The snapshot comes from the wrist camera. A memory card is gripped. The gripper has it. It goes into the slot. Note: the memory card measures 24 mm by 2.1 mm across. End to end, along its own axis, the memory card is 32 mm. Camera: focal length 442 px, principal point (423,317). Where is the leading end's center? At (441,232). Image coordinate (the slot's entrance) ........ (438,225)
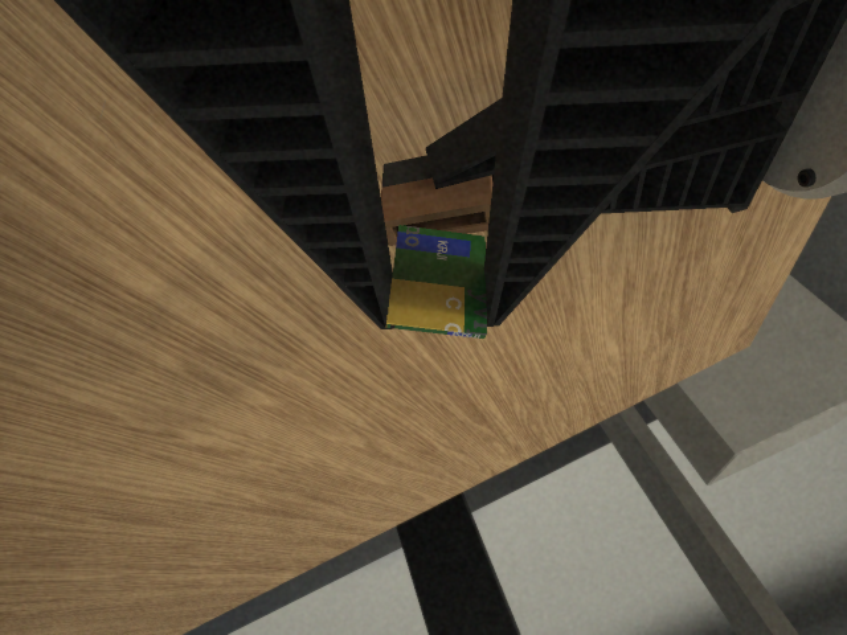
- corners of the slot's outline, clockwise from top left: (391,228), (483,212), (485,223), (396,238)
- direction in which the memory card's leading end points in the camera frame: [0.06, -0.84, 0.54]
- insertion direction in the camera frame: [0.01, -0.86, 0.51]
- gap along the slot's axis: 3.2 mm
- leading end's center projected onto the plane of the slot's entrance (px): (441,223)
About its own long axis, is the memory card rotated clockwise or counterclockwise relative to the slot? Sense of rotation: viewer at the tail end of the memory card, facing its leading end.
clockwise
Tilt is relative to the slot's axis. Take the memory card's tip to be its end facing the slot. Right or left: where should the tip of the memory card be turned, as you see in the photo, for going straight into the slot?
left
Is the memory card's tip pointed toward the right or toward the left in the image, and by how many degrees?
Toward the right, 3°
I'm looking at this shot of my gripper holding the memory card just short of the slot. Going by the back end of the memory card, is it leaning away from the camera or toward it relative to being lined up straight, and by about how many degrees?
Toward the camera, 2°
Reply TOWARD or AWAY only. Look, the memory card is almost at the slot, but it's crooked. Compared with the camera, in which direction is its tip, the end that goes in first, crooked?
AWAY
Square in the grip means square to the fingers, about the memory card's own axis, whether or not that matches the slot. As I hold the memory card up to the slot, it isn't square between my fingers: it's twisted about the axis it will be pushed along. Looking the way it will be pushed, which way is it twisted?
Clockwise
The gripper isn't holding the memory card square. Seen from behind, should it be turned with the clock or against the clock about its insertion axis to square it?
It should be turned against the clock.
